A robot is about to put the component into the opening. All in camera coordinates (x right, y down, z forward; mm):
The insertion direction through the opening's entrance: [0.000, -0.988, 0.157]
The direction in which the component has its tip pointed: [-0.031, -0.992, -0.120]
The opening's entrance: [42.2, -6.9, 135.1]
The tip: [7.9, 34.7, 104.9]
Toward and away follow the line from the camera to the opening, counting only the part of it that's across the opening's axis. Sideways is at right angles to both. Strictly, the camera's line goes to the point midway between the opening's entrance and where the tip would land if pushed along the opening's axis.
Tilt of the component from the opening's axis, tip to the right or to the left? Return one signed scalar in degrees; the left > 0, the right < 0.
-1.5
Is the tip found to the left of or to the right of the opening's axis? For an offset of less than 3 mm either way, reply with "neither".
Left
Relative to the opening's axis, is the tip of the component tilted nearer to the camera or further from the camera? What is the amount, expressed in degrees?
Nearer, 15.9 deg
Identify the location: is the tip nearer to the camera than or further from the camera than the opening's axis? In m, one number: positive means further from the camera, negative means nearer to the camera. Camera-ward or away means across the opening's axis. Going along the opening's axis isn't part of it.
-0.0298
